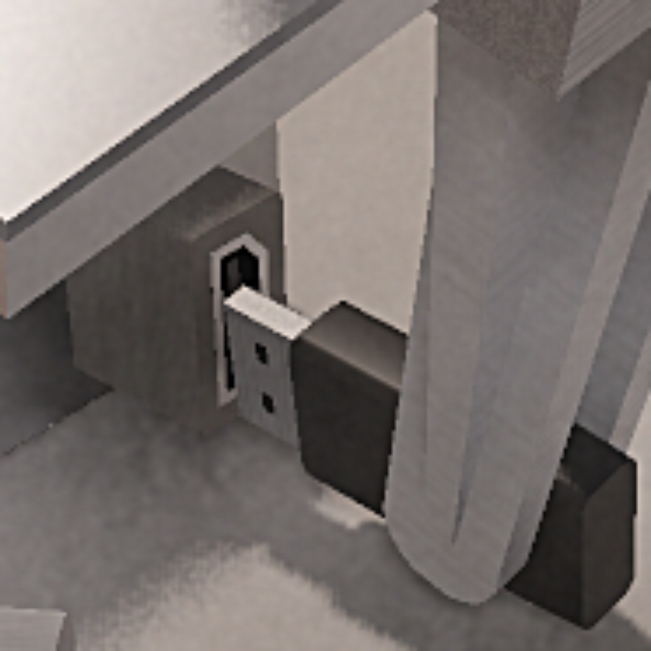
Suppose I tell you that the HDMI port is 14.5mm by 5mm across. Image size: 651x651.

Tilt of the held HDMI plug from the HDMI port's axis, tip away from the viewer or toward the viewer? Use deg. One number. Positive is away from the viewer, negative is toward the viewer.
-3
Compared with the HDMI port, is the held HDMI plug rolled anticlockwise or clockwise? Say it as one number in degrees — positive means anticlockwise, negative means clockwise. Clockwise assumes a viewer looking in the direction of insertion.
+9
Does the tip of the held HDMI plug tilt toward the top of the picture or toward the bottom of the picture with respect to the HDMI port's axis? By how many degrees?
2 degrees up
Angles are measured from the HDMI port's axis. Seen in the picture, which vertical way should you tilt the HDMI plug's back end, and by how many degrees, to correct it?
Up, 2°
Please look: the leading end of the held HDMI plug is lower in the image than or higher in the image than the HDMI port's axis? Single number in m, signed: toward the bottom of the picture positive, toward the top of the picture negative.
+0.002
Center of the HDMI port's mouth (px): (241, 315)
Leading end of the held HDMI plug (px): (246, 345)
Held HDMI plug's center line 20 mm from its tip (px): (417, 440)
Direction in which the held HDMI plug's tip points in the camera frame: [-0.73, -0.42, 0.54]
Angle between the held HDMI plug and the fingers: 77 degrees
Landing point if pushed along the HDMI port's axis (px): (222, 333)
